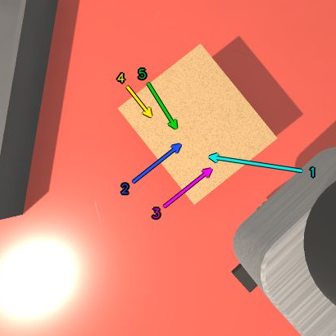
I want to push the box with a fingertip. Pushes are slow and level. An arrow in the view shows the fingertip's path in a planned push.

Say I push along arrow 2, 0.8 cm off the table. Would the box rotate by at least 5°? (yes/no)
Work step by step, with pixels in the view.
The push goes from (133, 181) to (179, 145).
In the view, it goes mostly right.
The center of mass is at (194, 130). Projected to the push's height, it's at (192, 134).
The push's line passes through the center of mass.
Pushing right, through the center of mass, slides it with almost no turn.
Answer: no
